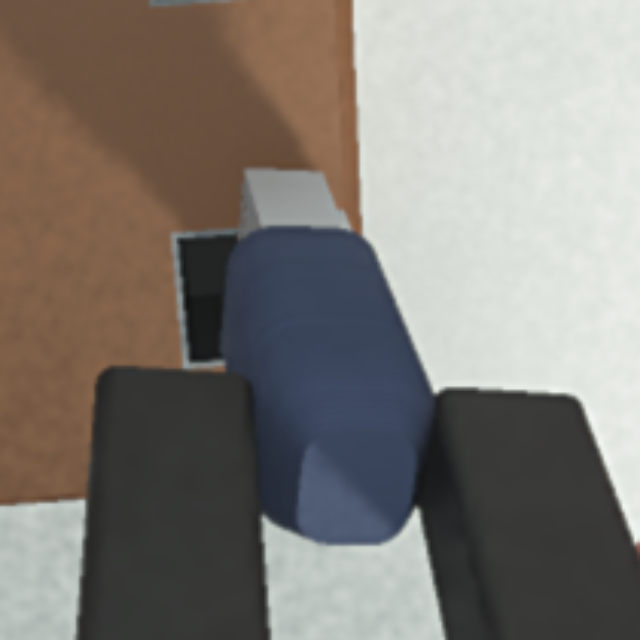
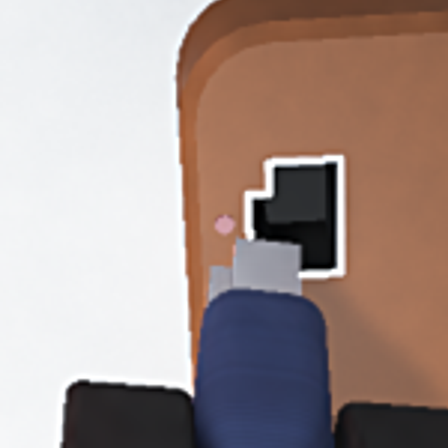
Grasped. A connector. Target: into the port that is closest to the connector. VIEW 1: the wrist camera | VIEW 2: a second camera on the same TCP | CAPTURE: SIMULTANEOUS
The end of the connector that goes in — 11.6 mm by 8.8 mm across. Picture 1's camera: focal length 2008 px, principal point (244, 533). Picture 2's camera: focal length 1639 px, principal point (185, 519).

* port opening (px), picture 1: (222, 298)
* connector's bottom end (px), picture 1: (276, 234)
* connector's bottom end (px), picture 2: (260, 292)
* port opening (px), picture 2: (305, 218)
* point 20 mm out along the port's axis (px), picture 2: (325, 295)
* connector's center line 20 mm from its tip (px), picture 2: (259, 376)
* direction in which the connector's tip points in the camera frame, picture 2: [0.05, -0.52, 0.86]
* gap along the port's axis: 2.8 mm
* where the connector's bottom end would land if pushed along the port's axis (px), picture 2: (259, 281)
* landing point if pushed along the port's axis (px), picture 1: (275, 222)
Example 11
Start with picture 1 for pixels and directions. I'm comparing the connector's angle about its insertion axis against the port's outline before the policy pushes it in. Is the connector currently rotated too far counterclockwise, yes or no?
No.
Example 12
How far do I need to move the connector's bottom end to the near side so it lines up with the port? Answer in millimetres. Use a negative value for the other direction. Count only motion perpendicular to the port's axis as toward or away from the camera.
-6.8
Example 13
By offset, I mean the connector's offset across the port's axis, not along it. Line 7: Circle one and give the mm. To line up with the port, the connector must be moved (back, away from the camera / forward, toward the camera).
Back, away from the camera, 6.8 mm
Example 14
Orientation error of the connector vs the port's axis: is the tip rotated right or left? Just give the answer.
left
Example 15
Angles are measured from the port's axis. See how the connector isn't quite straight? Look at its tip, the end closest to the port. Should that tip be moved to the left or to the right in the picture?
Right
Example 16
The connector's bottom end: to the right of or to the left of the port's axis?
right
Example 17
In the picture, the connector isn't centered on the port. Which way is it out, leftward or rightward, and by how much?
Rightward, 5.1 mm
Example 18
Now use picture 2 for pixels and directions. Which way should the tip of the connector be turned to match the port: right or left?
Left
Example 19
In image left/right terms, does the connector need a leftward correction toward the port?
No
